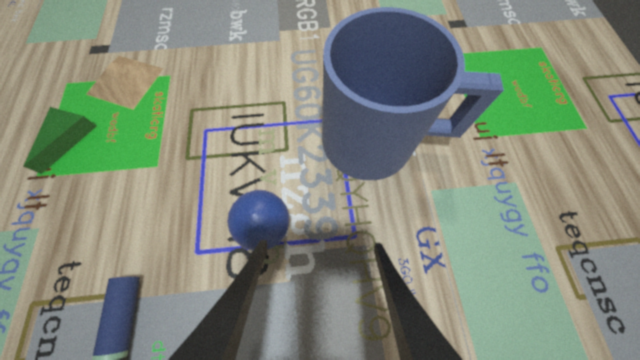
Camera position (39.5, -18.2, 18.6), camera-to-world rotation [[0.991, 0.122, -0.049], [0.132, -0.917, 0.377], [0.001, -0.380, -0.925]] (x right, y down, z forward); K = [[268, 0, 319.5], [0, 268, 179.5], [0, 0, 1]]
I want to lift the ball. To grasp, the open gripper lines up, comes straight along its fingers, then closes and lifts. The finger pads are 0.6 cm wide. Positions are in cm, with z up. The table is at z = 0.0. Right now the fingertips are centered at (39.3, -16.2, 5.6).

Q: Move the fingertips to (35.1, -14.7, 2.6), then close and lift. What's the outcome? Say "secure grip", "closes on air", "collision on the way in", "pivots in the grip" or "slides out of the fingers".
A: secure grip
